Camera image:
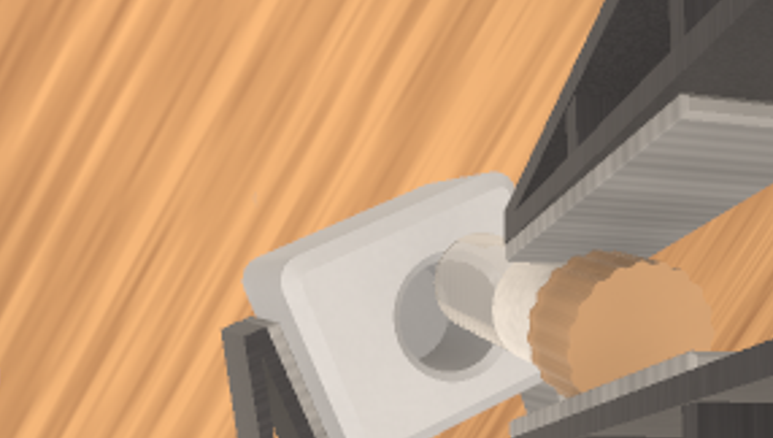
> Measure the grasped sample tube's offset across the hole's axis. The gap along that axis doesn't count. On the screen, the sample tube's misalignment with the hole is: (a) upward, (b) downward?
(a) upward
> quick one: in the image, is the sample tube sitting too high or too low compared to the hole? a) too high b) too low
a
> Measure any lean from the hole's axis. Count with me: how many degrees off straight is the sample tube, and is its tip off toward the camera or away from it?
4 degrees, away from the camera.
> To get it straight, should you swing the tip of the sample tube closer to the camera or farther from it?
closer
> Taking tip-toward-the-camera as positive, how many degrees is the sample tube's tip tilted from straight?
-4 degrees
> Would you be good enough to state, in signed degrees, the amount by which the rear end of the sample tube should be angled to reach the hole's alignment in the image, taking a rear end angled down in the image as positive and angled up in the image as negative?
-7°
